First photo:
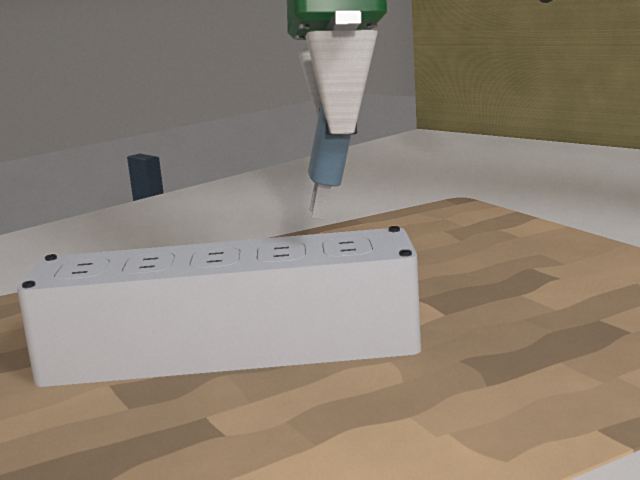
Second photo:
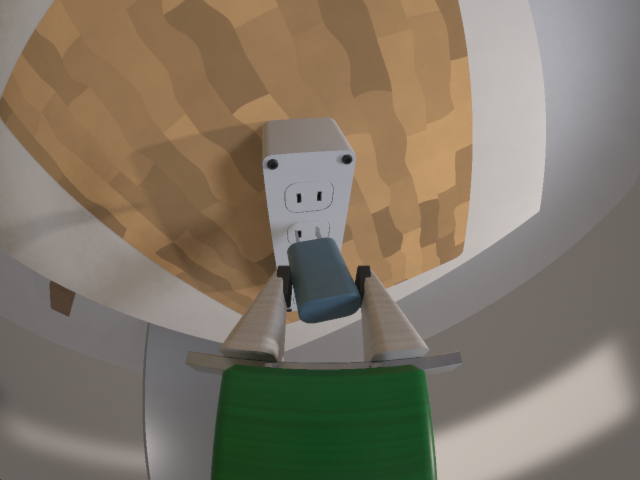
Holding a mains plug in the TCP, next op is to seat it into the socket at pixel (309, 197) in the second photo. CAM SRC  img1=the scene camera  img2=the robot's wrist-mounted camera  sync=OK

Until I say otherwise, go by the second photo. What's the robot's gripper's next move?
Swing the mains plug's rear end 3 degrees to the left and 15 degrees further from the camera, pivoting on its tip. Turn it 3 degrees clockwise, as seen from its rear end. Move the mains plug 6 mm to the right and 13 mm nearer to the camera. Then slide it straight in.
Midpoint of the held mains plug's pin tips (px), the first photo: [316, 215]
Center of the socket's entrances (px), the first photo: [347, 246]
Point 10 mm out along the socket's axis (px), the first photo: [345, 227]
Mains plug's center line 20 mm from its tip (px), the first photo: [324, 176]
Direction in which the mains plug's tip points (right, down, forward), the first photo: [-0.19, 0.94, 0.28]
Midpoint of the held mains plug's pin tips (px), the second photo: [306, 232]
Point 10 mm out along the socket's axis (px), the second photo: [311, 207]
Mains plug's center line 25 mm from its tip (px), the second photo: [314, 257]
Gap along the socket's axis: 16 mm
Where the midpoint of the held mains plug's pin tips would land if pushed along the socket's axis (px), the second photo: [302, 214]
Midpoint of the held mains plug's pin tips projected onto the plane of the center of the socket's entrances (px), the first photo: [318, 246]
